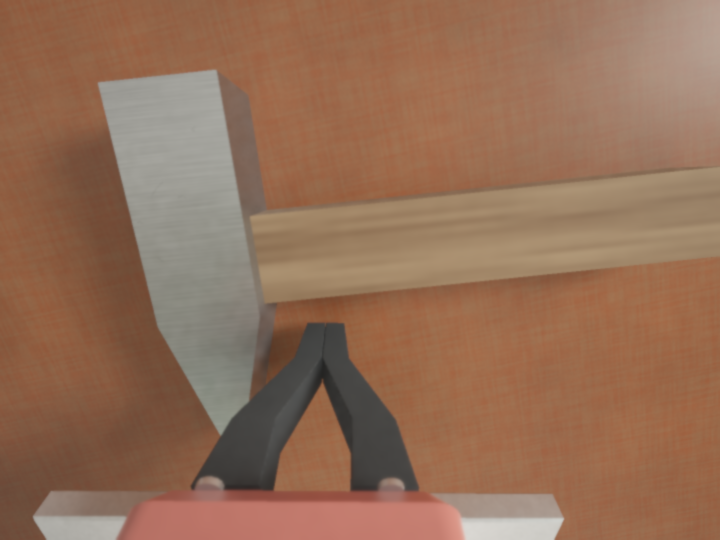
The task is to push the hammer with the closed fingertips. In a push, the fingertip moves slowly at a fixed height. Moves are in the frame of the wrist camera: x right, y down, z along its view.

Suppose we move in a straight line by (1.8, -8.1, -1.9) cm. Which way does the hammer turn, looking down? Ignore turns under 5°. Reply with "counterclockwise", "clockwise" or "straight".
counterclockwise
